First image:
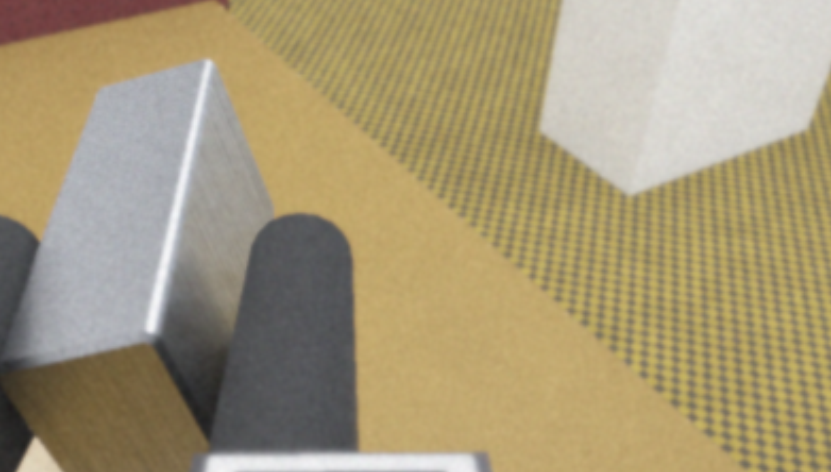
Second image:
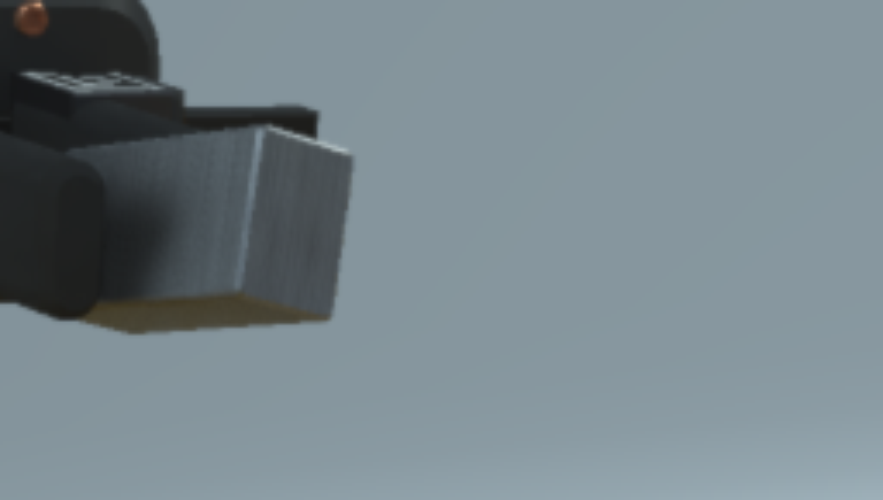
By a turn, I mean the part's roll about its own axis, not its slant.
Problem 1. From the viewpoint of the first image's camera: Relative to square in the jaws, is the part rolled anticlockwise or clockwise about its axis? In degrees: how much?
anticlockwise, 16°

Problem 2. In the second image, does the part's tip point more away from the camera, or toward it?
toward

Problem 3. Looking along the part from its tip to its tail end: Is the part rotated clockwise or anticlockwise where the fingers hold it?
clockwise
